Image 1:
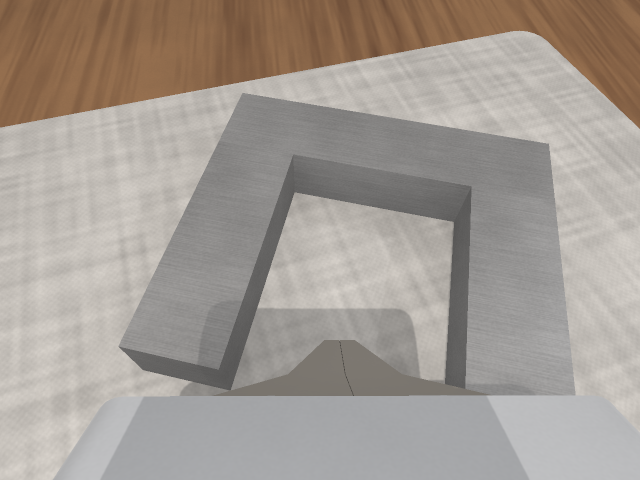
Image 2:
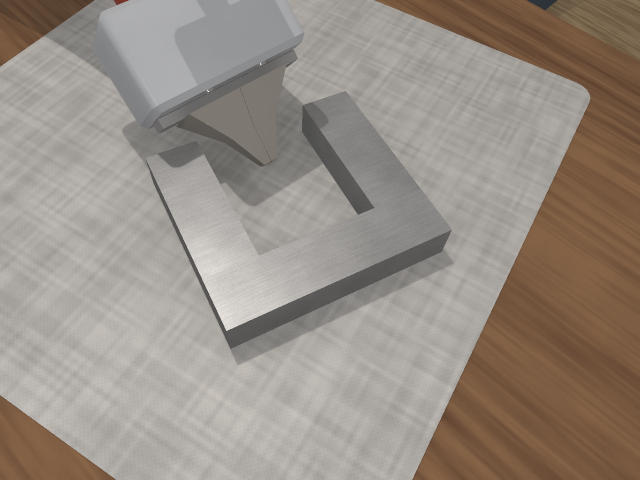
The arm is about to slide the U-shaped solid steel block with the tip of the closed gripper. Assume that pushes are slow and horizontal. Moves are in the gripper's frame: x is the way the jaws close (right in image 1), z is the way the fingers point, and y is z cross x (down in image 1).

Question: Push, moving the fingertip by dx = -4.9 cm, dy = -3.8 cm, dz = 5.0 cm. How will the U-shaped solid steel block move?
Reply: It slides, and turns clockwise by about 20° (seen from above).

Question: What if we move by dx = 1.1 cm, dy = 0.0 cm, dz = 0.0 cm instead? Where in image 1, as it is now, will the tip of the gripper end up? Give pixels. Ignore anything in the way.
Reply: (374, 348)

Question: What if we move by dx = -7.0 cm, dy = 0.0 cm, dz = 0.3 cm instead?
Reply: (120, 342)

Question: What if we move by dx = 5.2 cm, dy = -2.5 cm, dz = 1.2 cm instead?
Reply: (498, 260)
